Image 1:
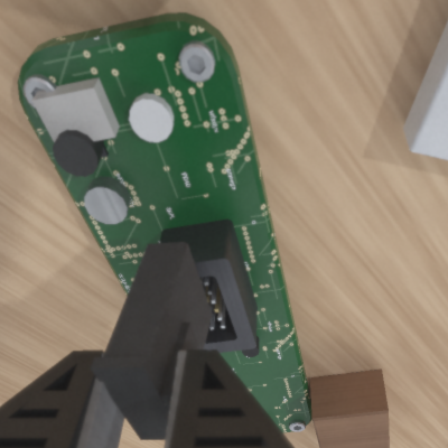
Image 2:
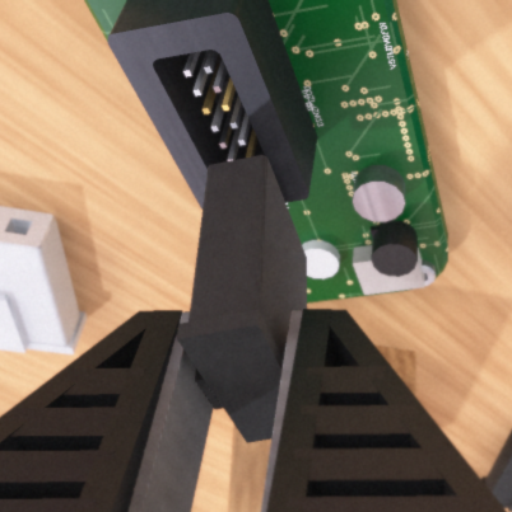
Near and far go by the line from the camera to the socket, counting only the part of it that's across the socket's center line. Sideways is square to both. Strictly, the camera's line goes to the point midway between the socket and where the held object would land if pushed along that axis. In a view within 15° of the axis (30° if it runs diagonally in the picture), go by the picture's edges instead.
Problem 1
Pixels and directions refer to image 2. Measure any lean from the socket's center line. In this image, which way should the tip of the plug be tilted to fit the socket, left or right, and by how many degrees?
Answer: Right, 5 degrees
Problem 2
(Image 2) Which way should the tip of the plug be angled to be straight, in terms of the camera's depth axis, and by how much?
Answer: Toward the camera, 3°
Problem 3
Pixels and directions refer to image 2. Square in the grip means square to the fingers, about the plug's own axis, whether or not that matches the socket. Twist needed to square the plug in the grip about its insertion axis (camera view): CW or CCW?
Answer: CW
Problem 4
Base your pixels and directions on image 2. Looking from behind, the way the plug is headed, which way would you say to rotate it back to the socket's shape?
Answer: Counterclockwise.
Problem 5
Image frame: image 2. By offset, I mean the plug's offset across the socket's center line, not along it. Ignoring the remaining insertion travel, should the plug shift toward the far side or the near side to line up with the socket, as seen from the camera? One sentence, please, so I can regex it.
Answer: It should shift toward the near side.
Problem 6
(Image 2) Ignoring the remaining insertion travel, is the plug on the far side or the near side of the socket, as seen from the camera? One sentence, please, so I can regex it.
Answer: It is on the far side.
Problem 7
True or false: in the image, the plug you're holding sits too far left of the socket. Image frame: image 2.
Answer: False
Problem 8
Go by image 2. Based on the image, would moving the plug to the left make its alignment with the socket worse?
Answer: No
